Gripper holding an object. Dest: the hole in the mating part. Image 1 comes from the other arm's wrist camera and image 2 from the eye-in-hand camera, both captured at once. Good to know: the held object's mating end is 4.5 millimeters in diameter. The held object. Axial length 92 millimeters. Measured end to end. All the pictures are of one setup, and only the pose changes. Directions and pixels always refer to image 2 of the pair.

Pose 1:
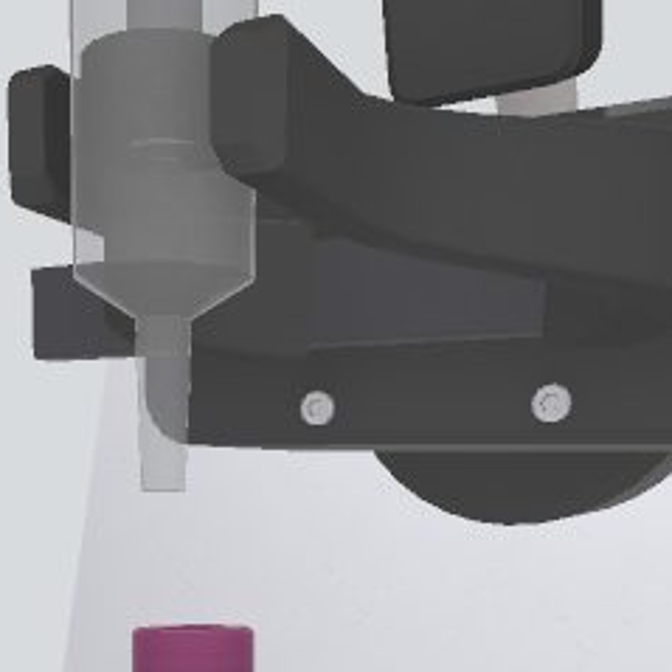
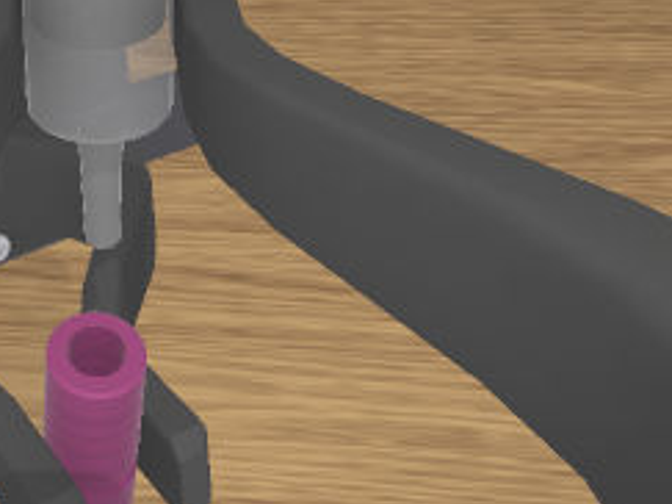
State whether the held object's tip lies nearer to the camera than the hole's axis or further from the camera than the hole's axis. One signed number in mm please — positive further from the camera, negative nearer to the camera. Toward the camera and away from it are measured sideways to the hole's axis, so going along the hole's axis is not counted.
5

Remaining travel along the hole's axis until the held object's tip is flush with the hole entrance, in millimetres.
11 mm

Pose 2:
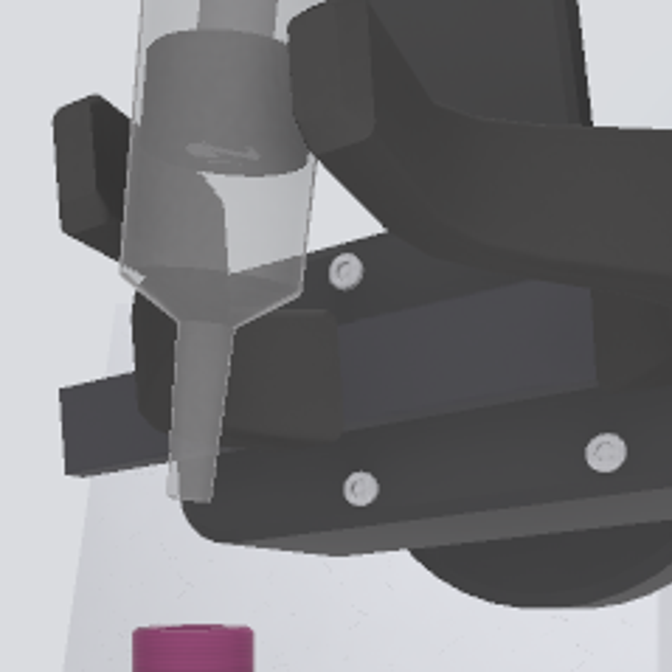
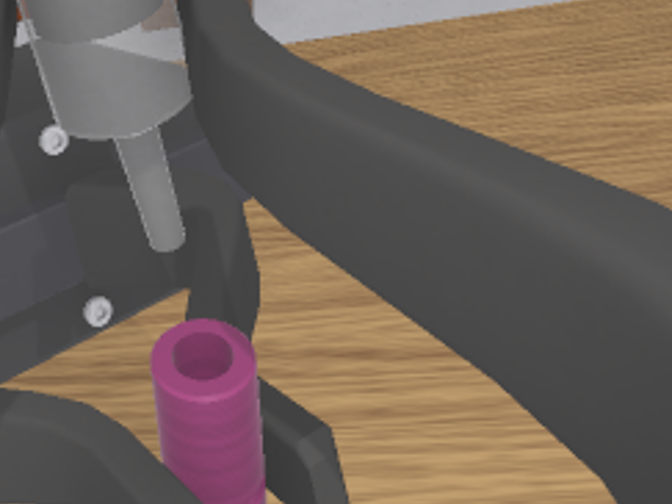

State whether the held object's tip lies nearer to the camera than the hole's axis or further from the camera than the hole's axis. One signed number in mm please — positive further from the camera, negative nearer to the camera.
4

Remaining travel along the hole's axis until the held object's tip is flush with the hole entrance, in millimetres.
11 mm
